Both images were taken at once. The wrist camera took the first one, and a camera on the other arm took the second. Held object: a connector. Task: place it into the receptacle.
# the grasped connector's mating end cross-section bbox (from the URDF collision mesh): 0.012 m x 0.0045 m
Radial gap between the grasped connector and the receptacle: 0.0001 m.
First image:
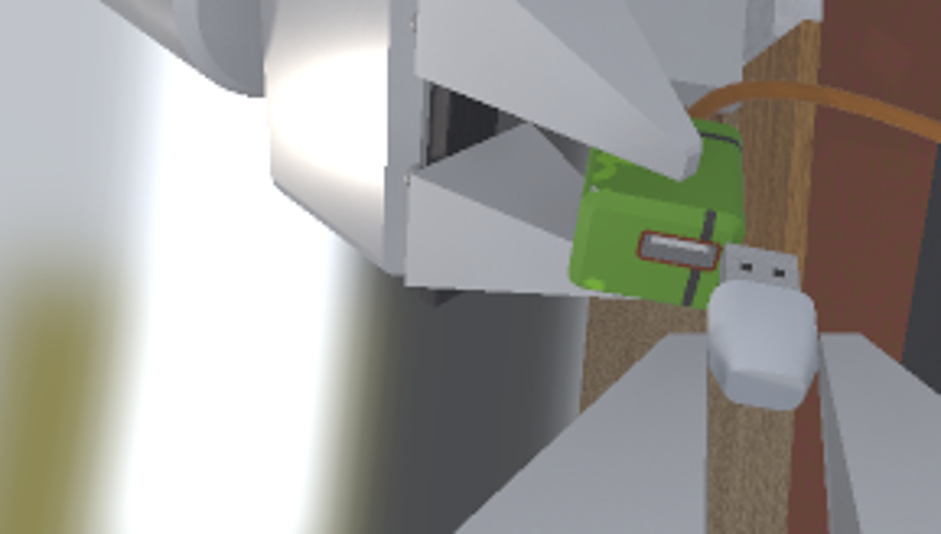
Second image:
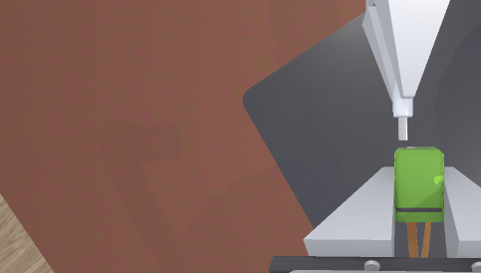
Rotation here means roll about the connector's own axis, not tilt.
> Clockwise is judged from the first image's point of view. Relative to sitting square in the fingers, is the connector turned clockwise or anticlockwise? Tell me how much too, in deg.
14° clockwise
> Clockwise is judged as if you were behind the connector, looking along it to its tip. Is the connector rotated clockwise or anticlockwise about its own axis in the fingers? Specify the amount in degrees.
14° clockwise
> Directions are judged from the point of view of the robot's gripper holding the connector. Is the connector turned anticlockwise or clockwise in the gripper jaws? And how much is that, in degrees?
14° clockwise
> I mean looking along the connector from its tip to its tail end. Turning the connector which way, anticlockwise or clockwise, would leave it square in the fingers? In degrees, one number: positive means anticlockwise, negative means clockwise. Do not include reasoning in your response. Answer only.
-14
